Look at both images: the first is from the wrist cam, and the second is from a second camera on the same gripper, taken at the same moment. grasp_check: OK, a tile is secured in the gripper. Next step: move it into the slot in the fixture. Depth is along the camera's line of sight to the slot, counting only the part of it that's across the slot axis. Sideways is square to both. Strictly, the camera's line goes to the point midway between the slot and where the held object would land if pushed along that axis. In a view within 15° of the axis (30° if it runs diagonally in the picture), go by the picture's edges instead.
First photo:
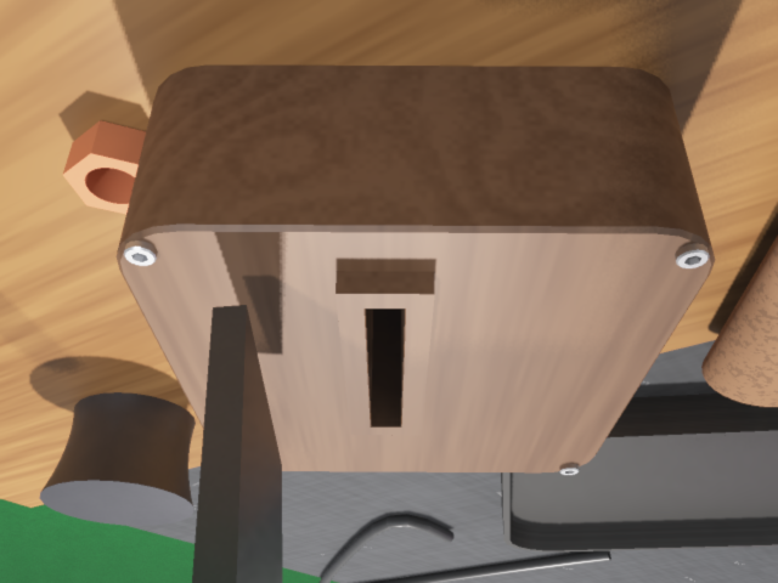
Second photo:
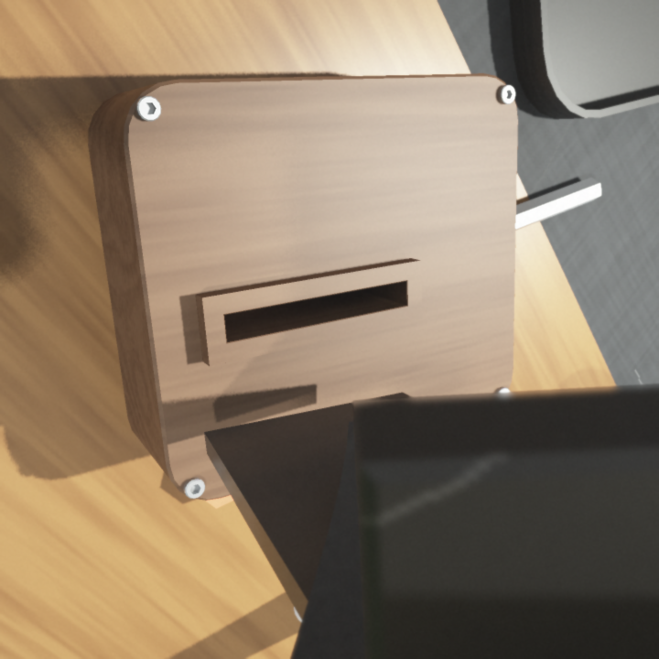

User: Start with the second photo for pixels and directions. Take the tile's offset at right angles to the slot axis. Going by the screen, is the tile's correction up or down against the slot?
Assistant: The correction is up on the screen.
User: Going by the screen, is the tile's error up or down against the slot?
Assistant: The error is down on the screen.
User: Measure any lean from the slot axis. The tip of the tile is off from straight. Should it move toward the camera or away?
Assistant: toward
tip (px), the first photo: [252, 396]
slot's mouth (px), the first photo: [385, 376]
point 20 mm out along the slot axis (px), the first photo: [384, 480]
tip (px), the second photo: [308, 421]
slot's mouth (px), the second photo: [322, 309]
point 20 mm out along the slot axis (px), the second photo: [368, 328]
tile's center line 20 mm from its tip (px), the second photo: [339, 447]
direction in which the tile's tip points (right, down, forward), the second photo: [-0.34, -0.14, 0.93]
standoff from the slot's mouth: 8.8 mm
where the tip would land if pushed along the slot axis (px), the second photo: [291, 409]
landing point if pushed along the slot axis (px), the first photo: [257, 350]
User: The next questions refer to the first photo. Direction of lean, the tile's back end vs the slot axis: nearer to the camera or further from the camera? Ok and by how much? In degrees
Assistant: nearer, 10°
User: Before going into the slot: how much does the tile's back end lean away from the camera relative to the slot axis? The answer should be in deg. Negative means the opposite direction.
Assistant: -10
